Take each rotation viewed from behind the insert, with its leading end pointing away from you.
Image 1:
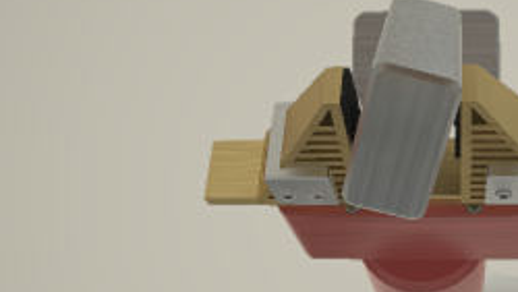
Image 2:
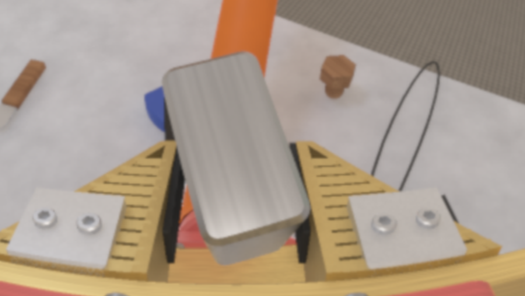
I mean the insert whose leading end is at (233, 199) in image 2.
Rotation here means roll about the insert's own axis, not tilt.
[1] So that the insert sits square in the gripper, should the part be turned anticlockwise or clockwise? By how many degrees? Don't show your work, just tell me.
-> clockwise, 16 degrees

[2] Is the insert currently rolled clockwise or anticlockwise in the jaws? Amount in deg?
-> anticlockwise, 16 degrees
